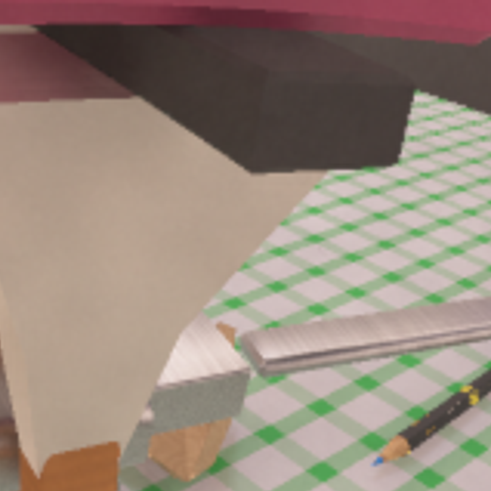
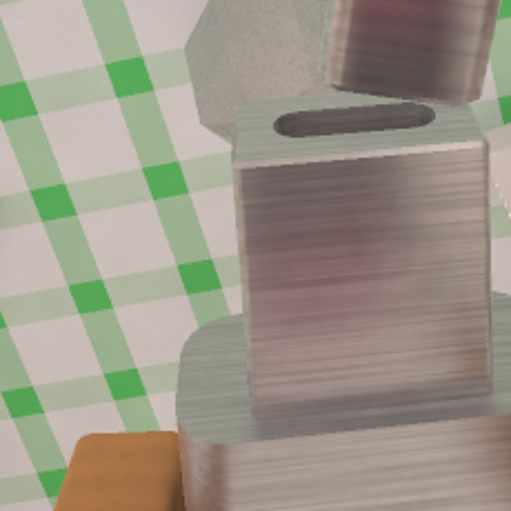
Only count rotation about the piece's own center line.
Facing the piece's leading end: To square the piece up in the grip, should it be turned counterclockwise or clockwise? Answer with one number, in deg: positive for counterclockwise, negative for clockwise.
-5
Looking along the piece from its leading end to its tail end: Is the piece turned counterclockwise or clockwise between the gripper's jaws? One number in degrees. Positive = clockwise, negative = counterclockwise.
-5
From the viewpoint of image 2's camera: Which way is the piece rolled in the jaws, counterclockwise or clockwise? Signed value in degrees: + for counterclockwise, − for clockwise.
5
